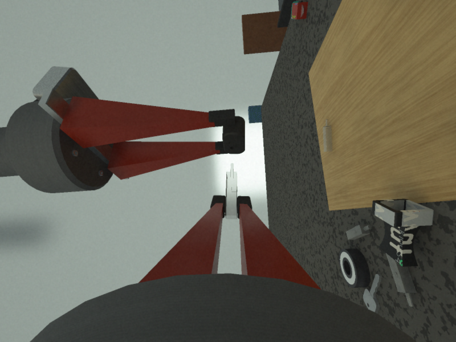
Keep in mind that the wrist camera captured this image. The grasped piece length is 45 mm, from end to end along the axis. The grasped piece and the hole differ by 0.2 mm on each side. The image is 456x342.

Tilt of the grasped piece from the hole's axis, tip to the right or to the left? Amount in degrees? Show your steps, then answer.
Tip at [232, 163]
30 mm back along its center line: [231, 198]
If it were straight, that would be at [231, 198]
The difference has a component of 0.2 px to the right
At about 1.31 px/mm, that's 0.2 / 1.31 = 0.2 mm
Its back end leans asin(0.2 / 30) = 0° that way
Final answer: 0°
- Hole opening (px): [232, 147]
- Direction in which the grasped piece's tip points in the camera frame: [0.03, -0.89, 0.46]
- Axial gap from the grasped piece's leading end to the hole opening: 16.0 mm
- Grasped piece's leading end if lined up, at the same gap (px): [231, 164]
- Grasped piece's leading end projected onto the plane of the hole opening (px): [232, 147]
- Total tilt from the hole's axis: 0°
